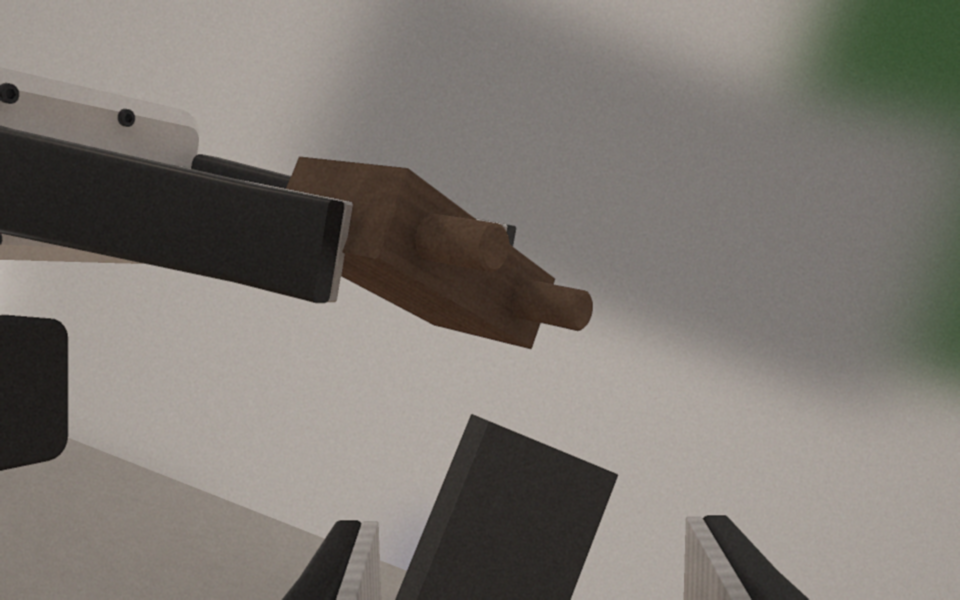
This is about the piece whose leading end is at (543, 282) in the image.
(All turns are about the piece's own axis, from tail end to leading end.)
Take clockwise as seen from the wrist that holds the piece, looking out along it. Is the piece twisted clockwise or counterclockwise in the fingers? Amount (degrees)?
Counterclockwise, 18°
